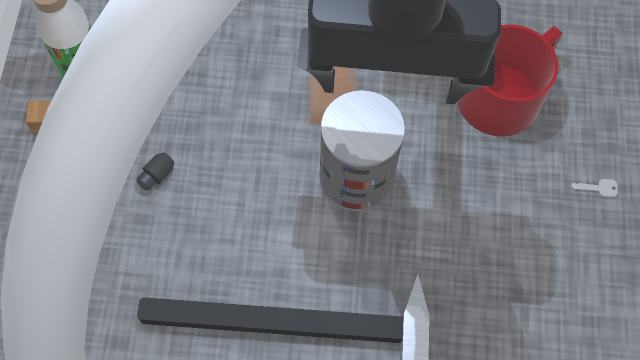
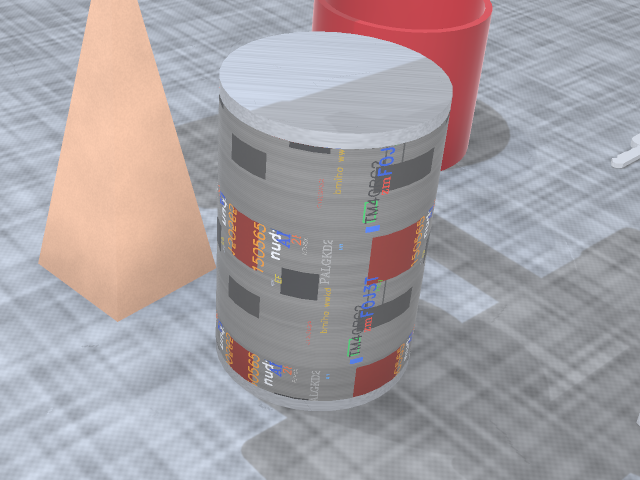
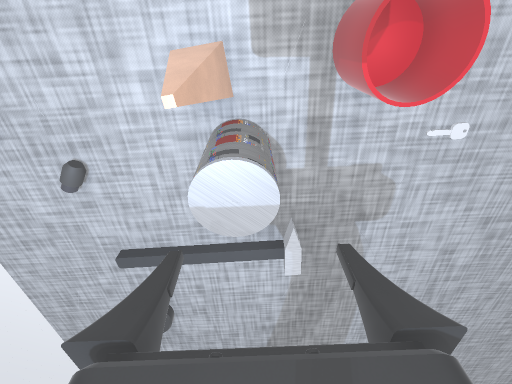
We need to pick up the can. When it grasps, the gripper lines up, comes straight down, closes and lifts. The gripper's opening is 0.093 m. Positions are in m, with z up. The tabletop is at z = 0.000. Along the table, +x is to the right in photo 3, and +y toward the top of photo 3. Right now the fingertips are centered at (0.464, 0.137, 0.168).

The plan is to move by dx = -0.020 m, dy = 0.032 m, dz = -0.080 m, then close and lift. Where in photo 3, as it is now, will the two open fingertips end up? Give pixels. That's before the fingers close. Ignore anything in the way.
(175, 152) and (290, 147)

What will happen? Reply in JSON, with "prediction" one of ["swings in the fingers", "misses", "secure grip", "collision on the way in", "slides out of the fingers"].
{"prediction": "slides out of the fingers"}

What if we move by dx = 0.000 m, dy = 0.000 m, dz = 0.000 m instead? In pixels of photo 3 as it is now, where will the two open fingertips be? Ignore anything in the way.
(182, 254) and (336, 247)

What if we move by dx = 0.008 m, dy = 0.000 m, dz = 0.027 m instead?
(186, 291) and (366, 284)

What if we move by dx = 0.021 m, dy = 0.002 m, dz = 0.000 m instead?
(217, 251) and (372, 244)

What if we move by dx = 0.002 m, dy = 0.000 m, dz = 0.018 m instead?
(179, 277) and (350, 270)

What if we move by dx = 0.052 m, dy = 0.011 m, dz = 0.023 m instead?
(272, 270) and (455, 263)

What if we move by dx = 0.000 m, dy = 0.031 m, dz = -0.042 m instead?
(190, 175) and (326, 169)

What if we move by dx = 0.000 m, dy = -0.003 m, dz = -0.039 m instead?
(195, 217) and (320, 212)
